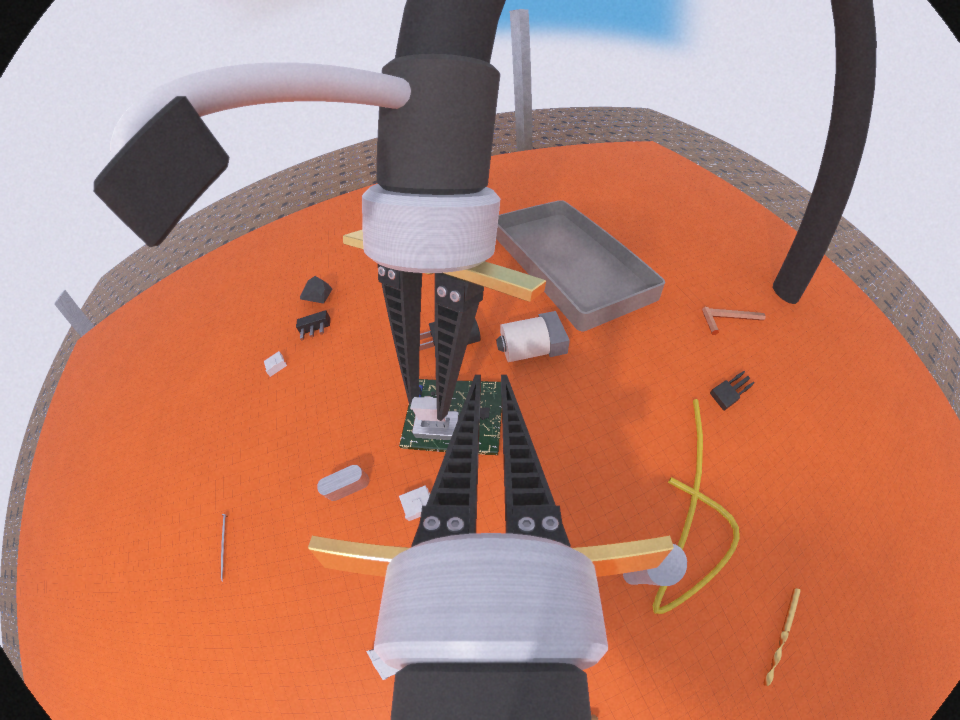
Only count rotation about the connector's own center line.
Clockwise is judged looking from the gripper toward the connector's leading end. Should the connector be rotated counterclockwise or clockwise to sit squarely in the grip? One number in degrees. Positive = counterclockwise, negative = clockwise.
-26.3
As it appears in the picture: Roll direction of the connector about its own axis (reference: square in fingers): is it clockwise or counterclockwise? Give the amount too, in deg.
Counterclockwise, 26.3°
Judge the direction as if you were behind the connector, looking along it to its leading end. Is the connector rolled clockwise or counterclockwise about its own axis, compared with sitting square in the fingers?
Counterclockwise
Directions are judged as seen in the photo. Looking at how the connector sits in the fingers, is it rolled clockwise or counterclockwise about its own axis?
Counterclockwise
